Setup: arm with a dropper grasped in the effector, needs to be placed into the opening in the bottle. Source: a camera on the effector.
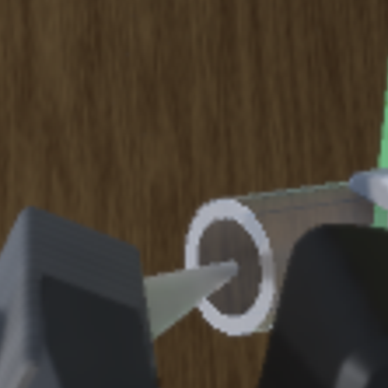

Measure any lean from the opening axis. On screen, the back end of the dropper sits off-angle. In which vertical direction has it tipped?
Down

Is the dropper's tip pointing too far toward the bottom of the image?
No

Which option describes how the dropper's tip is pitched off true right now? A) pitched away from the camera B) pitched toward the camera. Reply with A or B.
A

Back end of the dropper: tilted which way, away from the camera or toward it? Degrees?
Toward the camera, 25°

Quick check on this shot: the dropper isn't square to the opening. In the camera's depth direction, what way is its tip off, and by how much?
Away from the camera, 25°

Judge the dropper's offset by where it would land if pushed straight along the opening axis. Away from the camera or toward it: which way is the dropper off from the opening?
toward

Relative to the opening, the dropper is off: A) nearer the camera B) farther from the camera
A

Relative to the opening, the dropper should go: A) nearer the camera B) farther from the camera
B
